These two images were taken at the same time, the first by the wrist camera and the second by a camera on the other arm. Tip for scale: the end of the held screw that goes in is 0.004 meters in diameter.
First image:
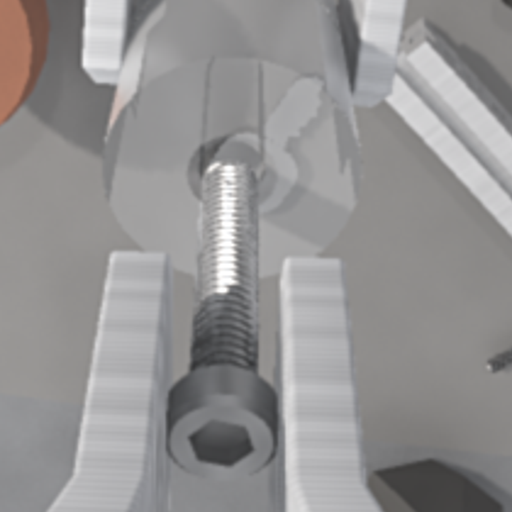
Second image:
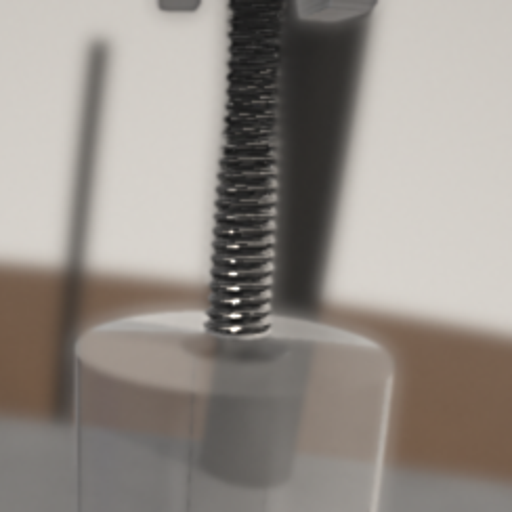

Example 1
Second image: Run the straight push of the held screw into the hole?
Yes. It's lined up and straight, so slide it straight in.
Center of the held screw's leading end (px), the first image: [230, 183]
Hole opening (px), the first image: [231, 175]
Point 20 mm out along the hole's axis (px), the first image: [226, 357]
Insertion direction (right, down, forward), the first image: [0.02, -0.62, 0.79]
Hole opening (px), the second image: [235, 346]
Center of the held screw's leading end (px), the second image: [237, 333]
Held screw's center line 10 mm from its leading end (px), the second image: [247, 158]
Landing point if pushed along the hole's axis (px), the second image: [236, 345]
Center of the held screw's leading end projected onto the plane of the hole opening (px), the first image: [230, 177]
